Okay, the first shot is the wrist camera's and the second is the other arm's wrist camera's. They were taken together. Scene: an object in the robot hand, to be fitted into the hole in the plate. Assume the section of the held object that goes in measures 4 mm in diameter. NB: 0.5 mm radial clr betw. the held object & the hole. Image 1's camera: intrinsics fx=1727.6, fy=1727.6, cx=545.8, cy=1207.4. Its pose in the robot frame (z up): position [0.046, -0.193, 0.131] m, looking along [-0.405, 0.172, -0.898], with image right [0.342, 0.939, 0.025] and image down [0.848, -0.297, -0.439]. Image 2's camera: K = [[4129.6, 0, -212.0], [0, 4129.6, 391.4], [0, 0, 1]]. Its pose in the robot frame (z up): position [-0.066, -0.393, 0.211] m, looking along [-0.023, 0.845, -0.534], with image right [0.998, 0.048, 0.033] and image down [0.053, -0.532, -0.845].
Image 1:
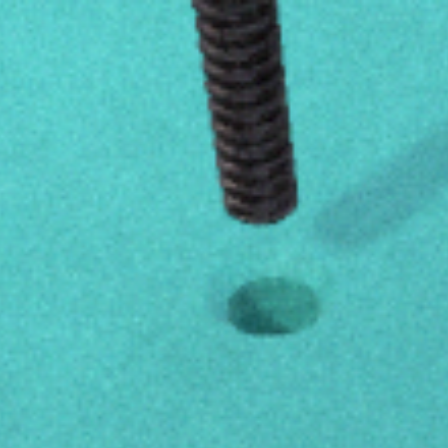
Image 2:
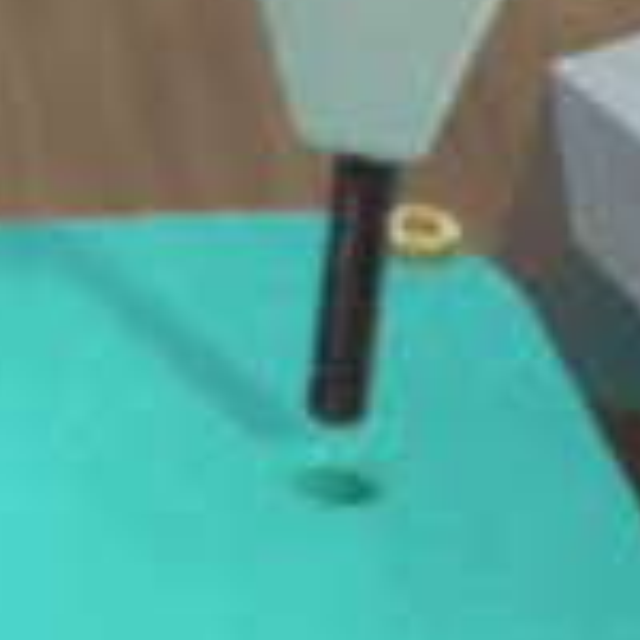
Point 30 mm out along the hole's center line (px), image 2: (390, 46)
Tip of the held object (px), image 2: (335, 413)
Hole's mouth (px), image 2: (337, 475)
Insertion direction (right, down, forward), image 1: [-0.03, 0.44, 0.90]
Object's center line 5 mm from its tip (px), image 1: (247, 102)
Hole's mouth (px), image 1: (271, 291)
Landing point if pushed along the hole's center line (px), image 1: (271, 284)
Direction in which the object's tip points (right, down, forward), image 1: [-0.03, 0.44, 0.90]
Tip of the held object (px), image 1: (260, 203)
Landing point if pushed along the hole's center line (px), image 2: (328, 473)
